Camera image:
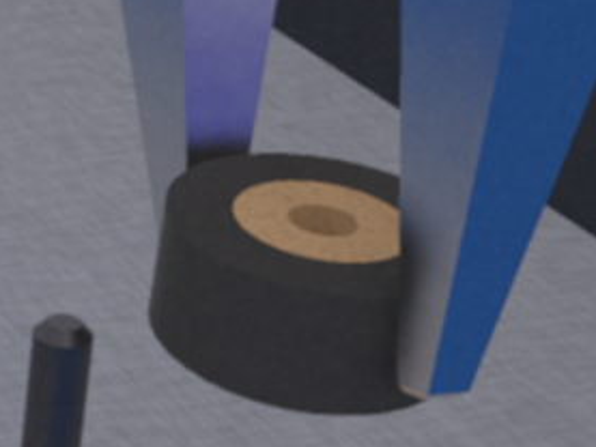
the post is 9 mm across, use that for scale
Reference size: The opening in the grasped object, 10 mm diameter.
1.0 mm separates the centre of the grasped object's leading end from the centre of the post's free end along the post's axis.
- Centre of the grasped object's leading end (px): (300, 337)
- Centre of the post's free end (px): (64, 321)
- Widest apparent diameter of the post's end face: 36 px
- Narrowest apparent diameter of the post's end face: 16 px
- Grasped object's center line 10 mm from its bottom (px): (312, 276)
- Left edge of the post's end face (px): (46, 319)
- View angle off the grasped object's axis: 62 degrees
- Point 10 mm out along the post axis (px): (71, 260)
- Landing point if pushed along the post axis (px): (299, 343)
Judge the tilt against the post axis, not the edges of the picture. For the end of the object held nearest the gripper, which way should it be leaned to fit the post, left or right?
left
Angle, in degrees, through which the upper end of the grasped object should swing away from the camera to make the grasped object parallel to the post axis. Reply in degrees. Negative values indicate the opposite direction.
2
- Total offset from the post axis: 33.8 mm
